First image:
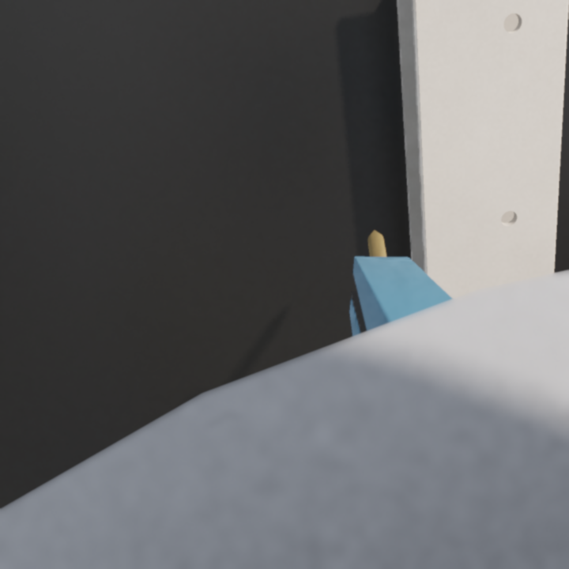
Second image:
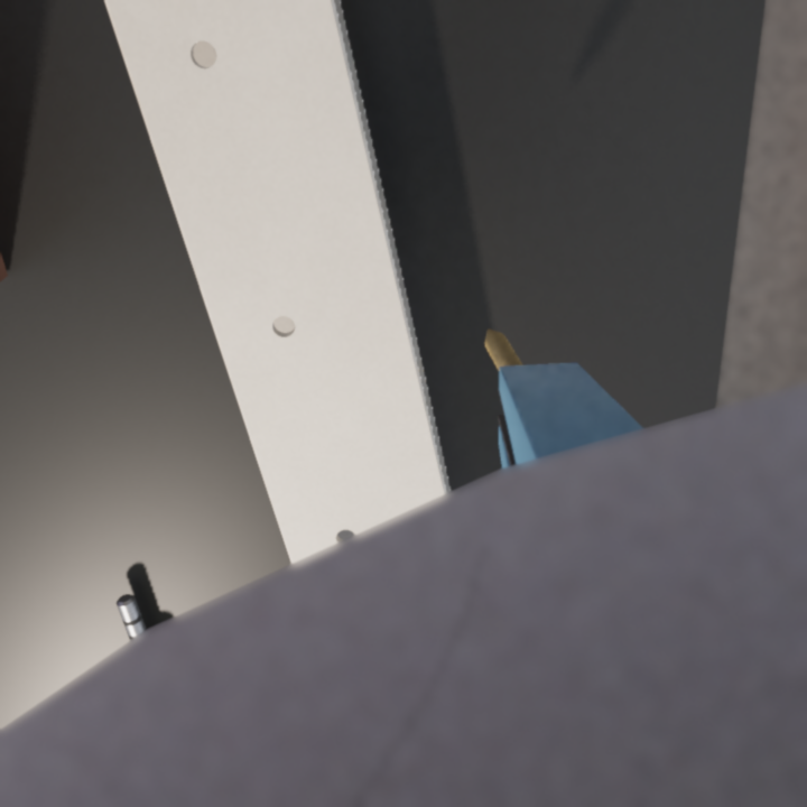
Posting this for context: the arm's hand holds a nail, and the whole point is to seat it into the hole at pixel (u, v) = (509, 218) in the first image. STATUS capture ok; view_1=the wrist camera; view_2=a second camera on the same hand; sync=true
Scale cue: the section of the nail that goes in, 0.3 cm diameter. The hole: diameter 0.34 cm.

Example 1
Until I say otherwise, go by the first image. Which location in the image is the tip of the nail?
(374, 231)
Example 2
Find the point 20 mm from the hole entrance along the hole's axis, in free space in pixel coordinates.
(546, 256)
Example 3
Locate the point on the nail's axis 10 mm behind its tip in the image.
(377, 251)
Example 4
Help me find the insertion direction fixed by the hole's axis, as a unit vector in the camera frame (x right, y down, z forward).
[-0.03, -0.44, 0.90]
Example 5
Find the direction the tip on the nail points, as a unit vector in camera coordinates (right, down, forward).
[0.07, -0.44, 0.89]
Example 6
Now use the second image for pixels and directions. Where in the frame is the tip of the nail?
(488, 330)
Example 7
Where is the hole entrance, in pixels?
(283, 326)
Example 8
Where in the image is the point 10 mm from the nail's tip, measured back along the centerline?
(505, 357)
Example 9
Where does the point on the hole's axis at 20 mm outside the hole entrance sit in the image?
(269, 384)
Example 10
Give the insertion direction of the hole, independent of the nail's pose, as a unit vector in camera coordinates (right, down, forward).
[-0.03, -0.44, 0.90]
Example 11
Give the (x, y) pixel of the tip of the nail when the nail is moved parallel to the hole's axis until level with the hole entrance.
(483, 312)
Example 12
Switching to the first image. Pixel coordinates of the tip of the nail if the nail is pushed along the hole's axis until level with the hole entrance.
(369, 218)
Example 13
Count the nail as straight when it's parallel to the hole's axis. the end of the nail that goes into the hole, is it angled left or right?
right
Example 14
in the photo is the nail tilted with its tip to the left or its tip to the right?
right
